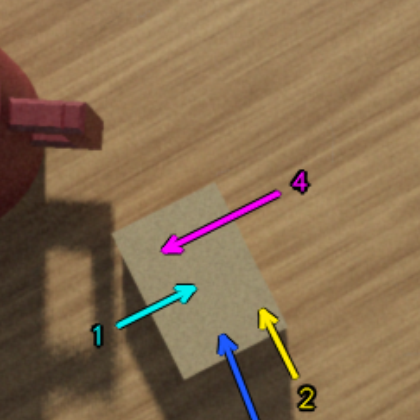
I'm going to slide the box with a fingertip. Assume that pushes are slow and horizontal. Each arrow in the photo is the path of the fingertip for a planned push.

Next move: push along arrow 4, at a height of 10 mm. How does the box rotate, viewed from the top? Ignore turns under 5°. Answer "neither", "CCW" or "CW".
CCW
